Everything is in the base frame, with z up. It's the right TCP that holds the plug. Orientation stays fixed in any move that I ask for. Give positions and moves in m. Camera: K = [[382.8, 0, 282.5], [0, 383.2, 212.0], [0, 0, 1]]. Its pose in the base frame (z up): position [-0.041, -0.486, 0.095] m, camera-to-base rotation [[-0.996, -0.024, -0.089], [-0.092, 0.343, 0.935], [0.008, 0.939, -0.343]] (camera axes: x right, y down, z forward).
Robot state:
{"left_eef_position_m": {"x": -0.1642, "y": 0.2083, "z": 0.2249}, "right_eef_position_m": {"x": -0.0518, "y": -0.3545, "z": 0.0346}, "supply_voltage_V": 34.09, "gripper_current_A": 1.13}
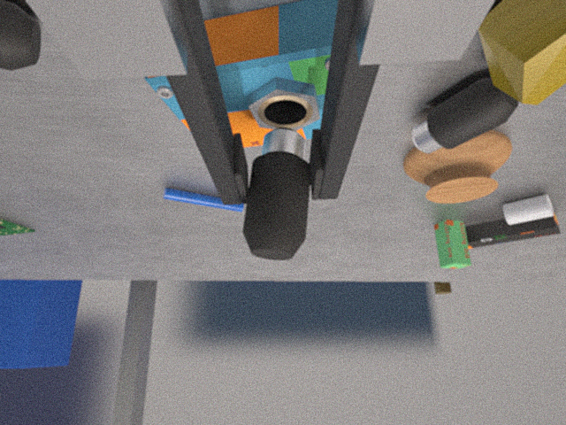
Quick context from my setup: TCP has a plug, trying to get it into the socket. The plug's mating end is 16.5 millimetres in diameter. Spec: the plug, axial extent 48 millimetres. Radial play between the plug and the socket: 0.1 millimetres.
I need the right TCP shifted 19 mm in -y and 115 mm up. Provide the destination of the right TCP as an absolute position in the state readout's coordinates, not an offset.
{"x": -0.0518, "y": -0.3735, "z": 0.1496}
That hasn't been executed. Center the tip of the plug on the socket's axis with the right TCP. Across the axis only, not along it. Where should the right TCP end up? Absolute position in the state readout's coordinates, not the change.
{"x": -0.0515, "y": -0.3586, "z": 0.0346}
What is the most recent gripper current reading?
1.13 A
